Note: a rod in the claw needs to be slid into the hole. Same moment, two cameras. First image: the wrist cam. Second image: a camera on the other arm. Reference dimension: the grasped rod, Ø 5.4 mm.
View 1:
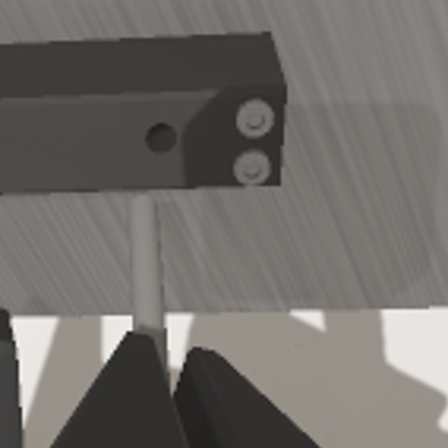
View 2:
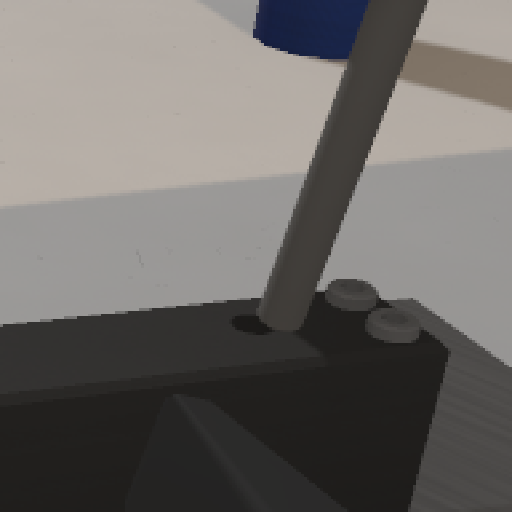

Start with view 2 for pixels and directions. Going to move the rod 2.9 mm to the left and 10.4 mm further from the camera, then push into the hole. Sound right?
Not yet. Swing the rod's back end 8 degrees to the left and 8 degrees further from the camera, pivoting on its tip. Then make that move, and push it straight in.
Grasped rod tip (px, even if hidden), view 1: [142, 205]
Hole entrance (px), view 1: [161, 138]
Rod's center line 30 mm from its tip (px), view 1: [149, 326]
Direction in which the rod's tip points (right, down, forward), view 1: [0.01, -0.77, 0.64]
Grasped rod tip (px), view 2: [278, 320]
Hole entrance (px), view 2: [253, 324]
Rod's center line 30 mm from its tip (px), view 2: [364, 91]
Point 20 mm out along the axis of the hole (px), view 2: [281, 172]
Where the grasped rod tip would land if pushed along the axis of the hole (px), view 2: [270, 364]
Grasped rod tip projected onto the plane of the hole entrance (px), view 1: [142, 190]
